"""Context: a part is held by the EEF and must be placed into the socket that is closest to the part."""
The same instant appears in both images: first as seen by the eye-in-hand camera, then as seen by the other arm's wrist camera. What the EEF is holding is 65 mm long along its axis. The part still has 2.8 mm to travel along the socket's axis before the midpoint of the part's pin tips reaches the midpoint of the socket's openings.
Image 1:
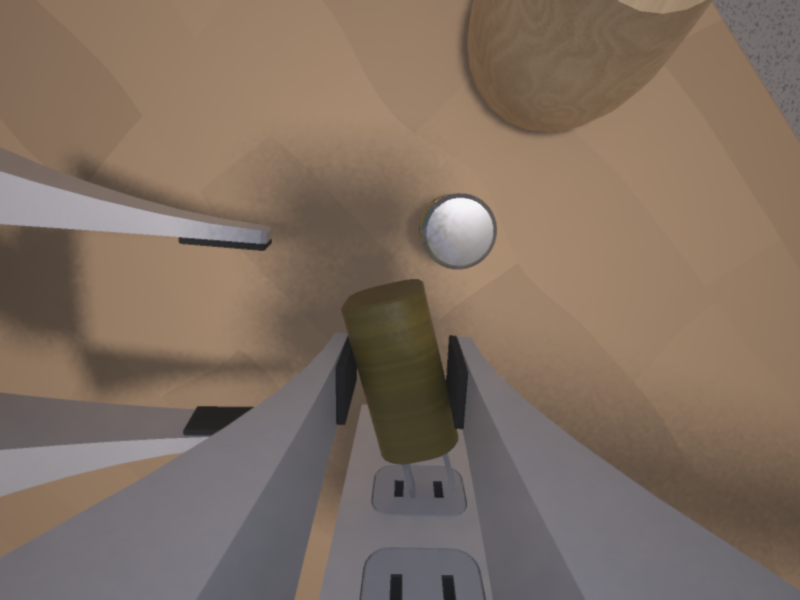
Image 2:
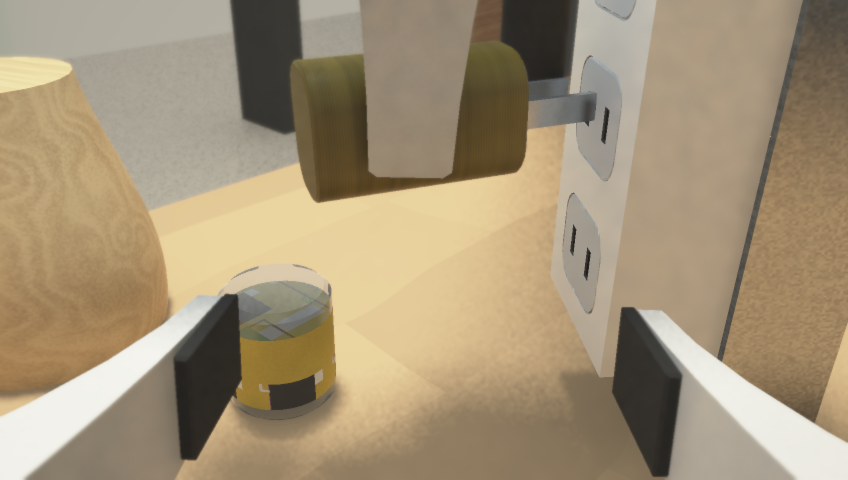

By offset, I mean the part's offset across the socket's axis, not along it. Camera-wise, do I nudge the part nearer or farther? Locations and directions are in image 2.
nearer

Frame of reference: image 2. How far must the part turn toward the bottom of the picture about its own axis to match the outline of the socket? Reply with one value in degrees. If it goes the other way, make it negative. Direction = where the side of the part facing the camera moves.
0

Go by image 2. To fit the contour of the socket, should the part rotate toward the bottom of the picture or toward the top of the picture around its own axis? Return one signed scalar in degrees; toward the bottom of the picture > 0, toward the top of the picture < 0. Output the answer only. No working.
0

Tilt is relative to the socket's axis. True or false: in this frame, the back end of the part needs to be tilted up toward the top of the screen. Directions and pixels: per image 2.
True

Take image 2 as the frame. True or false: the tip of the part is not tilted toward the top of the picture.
False

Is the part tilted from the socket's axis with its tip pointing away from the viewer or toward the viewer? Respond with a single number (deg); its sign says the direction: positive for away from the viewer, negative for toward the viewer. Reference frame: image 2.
13

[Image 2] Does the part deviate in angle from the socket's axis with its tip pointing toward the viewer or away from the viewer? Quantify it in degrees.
away, 13°

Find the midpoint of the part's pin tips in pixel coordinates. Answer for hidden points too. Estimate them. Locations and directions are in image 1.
[432, 488]

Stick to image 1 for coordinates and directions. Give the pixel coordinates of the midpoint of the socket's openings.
[418, 488]

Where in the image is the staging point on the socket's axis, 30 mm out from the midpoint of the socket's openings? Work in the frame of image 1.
[420, 404]

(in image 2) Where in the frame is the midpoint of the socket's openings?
[596, 116]

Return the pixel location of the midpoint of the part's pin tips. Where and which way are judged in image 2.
[580, 98]

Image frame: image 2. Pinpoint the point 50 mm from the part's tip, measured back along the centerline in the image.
[371, 124]

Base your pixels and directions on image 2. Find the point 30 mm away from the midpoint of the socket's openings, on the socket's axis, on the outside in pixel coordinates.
[466, 118]

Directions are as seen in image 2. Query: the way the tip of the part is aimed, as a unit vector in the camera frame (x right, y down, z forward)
[0.95, -0.16, 0.28]

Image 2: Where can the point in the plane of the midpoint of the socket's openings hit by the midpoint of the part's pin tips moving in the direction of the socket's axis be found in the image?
[592, 98]

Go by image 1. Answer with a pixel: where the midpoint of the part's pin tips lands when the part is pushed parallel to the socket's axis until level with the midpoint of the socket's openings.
[432, 495]
